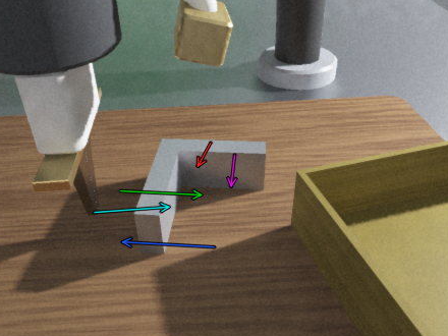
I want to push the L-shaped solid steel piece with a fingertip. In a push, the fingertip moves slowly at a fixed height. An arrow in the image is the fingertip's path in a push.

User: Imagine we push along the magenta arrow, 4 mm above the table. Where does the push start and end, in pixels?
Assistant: From (234, 154) to (231, 186)

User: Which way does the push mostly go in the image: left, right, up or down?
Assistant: down

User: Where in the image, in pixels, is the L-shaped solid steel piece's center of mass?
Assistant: (189, 179)

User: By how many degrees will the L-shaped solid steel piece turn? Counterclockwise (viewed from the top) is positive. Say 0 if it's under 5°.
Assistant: -25
